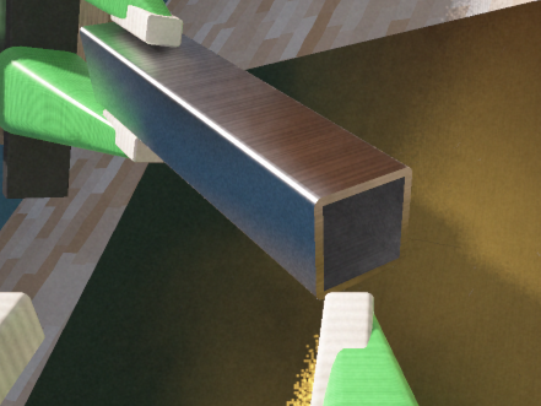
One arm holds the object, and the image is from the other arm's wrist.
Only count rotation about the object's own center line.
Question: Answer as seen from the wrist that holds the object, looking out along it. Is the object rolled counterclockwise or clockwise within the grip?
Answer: Clockwise
